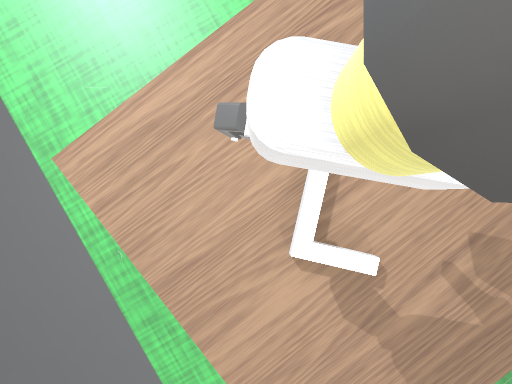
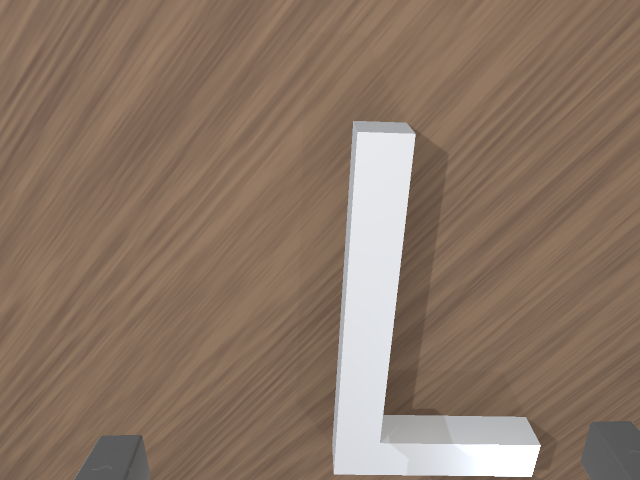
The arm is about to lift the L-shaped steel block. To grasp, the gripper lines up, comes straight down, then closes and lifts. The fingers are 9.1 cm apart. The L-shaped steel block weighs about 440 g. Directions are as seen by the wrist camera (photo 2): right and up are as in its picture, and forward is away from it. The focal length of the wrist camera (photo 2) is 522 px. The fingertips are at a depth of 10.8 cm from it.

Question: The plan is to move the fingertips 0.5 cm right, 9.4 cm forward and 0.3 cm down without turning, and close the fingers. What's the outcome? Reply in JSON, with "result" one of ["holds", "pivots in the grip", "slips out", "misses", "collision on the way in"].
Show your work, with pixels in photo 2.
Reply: Open fingertips: [240, 362] and [475, 356]
Their height above the table: 0.6 cm
Way in: clear.
The fingers overlap it by 1.0 cm from their tips.
Width at the pads: 1.7 cm
Once gripped, the pads press on it head-on.
Weight: about 440 g
Center of mass: [395, 362], 1.3 cm horizontally from the middle of where it's gripped
The pads can hold that.
Answer: {"result": "holds"}

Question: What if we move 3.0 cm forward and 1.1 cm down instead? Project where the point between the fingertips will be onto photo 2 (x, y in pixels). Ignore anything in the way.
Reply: [356, 444]

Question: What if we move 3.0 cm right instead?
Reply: [511, 450]

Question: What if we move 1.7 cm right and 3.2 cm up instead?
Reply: [447, 293]

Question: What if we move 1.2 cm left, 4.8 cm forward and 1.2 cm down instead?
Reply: [312, 426]

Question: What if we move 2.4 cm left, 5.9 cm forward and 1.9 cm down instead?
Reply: [275, 435]

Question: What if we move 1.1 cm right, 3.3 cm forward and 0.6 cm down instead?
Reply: [395, 424]
